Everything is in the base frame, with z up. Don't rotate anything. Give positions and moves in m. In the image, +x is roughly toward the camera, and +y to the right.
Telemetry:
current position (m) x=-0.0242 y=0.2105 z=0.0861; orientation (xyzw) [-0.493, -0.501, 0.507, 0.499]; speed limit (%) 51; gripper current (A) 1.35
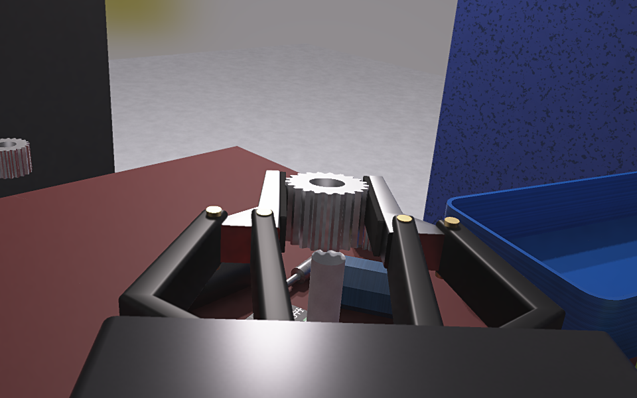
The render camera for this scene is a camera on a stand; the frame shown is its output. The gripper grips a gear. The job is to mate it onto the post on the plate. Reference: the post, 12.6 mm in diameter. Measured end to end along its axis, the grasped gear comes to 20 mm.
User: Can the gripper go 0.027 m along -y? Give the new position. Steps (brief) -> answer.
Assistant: Now at x=-0.0242 y=0.2105 z=0.0861
Move by x=0.0000 y=-0.0270 z=0.0000
x: -0.0242 + 0.0000 = -0.0242
y: 0.2105 - 0.0270 = 0.1835
z: 0.0861 + 0.0000 = 0.0861
Answer: x=-0.0242 y=0.1835 z=0.0861
